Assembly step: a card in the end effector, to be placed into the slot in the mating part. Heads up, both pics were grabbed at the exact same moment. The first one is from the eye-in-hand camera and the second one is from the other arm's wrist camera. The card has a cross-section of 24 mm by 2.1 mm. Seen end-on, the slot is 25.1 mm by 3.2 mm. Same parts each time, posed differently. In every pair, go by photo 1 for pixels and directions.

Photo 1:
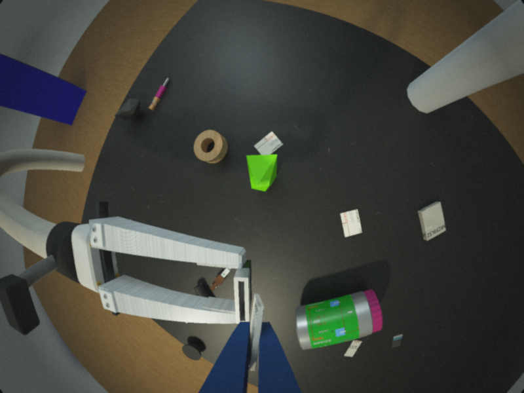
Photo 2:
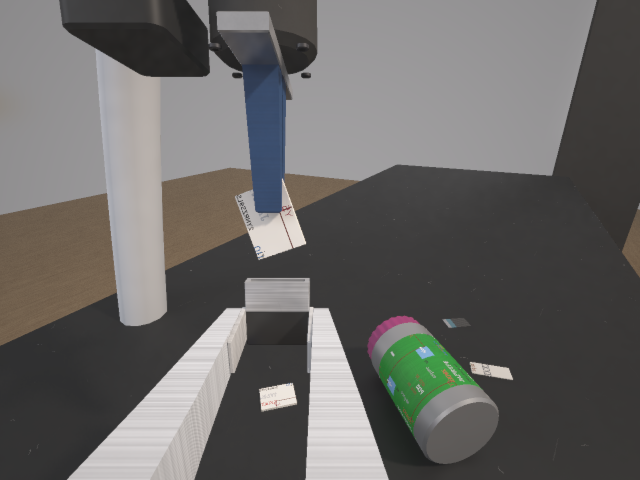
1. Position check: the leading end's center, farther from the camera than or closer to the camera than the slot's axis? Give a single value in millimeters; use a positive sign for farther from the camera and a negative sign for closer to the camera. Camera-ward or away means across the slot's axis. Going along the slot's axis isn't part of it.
0.9
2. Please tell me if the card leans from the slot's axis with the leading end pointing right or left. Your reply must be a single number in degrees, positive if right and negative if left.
-1
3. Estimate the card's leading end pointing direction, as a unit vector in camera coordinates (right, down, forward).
[-0.07, 0.34, 0.94]

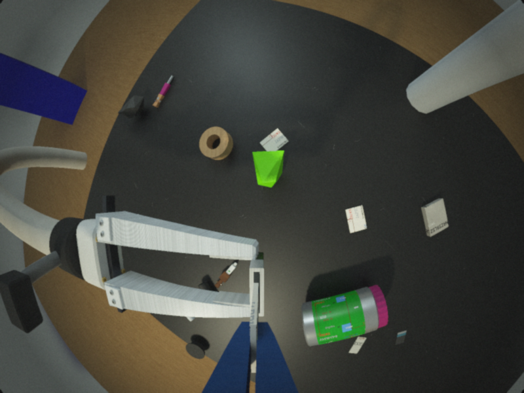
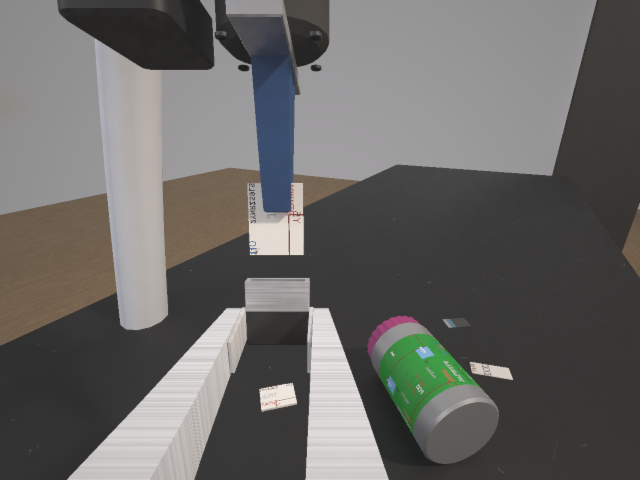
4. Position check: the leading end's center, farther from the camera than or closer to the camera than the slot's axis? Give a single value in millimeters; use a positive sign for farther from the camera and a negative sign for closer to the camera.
0.0
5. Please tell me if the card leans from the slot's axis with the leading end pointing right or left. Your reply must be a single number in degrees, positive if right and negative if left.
0
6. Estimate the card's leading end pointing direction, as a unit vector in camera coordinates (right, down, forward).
[0.00, 0.00, 1.00]

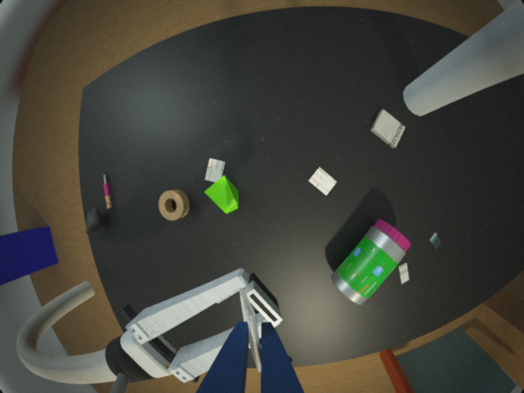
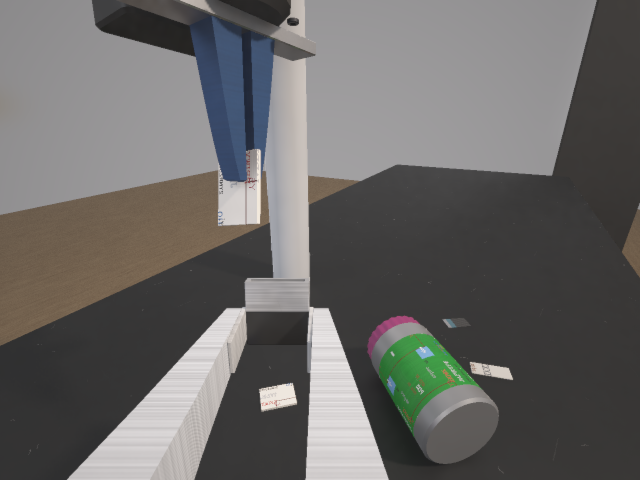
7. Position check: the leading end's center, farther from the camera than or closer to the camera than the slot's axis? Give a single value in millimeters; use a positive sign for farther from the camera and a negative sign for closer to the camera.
-13.4
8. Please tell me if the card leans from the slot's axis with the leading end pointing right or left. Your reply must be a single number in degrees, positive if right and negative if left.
-9
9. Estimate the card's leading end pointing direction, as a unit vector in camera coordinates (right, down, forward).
[-0.20, 0.16, 0.97]

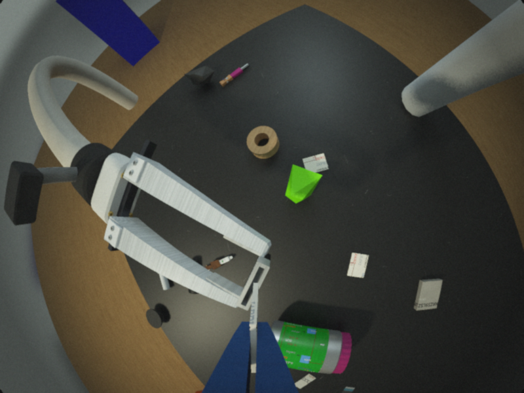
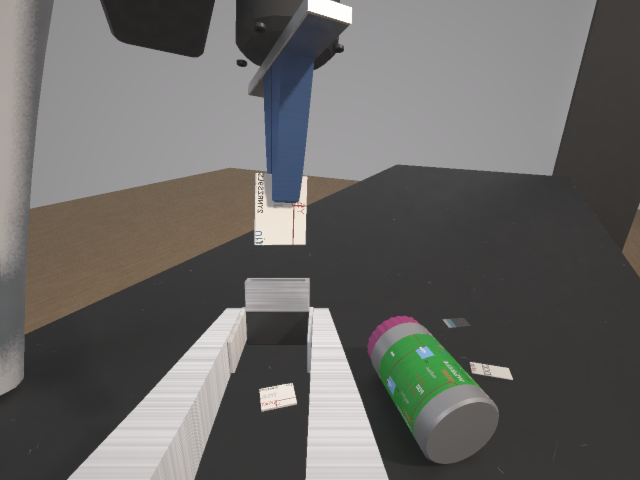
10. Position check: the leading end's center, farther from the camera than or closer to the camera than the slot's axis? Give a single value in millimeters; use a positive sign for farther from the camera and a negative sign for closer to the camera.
2.0
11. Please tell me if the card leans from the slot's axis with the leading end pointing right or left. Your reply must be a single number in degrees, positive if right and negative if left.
-5
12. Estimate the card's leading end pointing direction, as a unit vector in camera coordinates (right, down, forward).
[0.00, 0.00, 1.00]

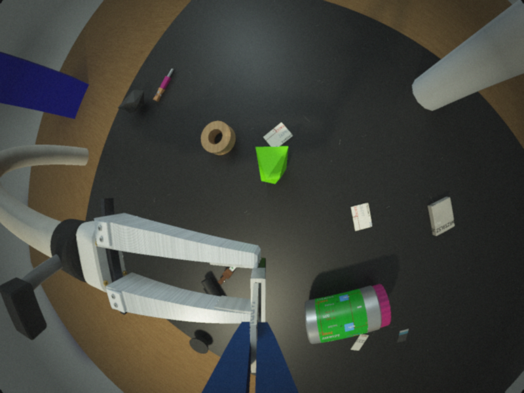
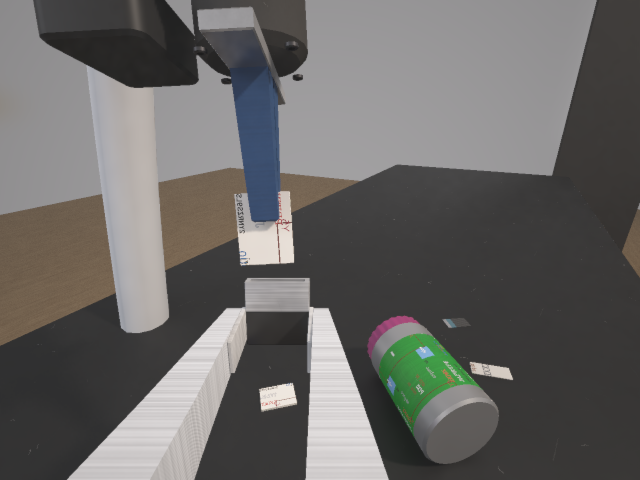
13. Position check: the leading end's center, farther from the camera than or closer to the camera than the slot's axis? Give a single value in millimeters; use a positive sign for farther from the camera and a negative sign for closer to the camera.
-4.2
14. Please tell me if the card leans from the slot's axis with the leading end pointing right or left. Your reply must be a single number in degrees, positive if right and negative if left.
-1
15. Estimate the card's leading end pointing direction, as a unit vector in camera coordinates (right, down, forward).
[0.00, 0.00, 1.00]
